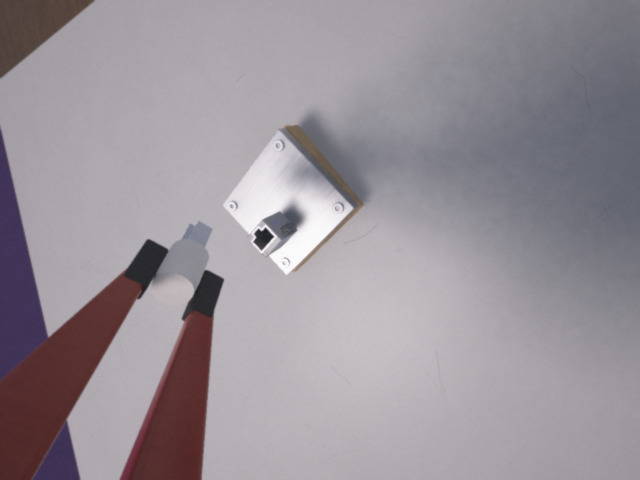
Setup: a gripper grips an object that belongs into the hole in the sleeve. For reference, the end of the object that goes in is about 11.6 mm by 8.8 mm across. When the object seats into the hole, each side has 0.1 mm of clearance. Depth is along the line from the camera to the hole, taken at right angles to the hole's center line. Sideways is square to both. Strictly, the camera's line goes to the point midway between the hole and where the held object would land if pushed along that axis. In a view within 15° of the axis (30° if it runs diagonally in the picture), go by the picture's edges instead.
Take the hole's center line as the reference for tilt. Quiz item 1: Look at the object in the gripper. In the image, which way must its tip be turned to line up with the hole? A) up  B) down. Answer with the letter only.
B
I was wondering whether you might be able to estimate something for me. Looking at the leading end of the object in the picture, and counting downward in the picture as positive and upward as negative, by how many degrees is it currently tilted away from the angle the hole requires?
-25°
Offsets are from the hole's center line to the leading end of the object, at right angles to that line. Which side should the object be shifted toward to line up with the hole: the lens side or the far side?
the lens side
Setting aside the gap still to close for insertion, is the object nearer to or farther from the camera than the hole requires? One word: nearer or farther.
farther
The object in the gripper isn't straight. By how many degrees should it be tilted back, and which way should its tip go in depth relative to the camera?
12°, tip toward the camera
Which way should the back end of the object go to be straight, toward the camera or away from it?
Away from the camera, by 12°.
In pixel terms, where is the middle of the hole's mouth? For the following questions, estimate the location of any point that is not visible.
[263, 239]
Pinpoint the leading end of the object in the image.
[199, 233]
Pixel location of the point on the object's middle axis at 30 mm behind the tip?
[176, 281]
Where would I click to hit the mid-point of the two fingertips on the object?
[183, 264]
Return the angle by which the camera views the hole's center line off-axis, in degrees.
36 degrees
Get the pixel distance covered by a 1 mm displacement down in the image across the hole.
2.1
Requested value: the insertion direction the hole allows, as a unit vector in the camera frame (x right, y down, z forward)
[0.39, -0.30, 0.87]
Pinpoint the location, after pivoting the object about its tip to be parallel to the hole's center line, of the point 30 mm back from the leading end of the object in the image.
[141, 257]
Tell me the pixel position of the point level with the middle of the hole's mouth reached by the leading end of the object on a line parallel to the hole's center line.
[236, 218]
